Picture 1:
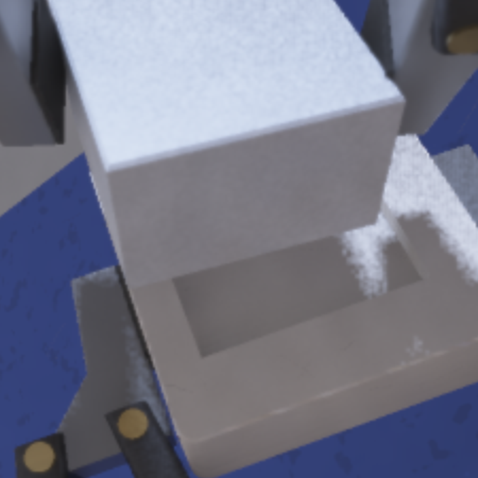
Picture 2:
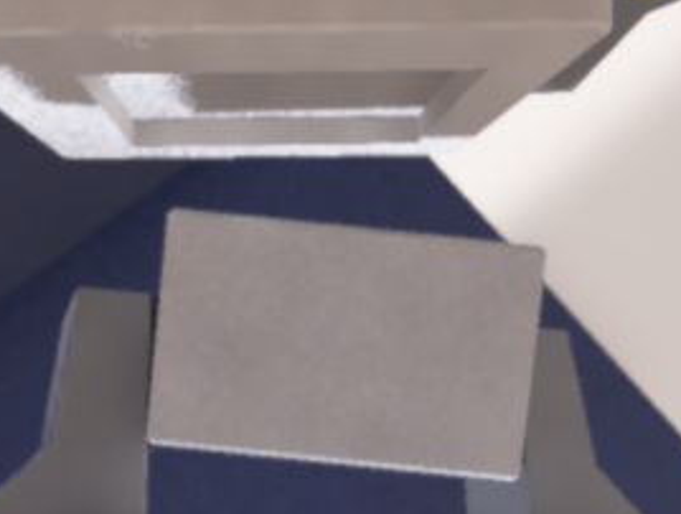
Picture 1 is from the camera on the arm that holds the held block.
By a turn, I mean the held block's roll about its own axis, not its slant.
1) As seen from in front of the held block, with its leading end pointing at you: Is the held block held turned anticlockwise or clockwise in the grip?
Clockwise
